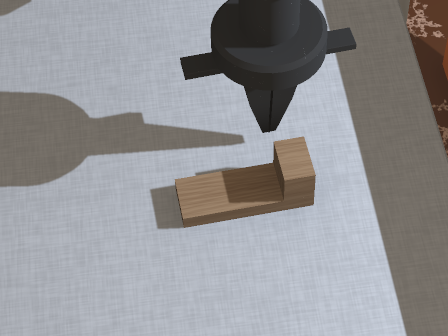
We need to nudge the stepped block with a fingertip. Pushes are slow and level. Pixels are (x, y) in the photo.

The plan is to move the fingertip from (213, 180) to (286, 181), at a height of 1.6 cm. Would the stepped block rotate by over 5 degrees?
No
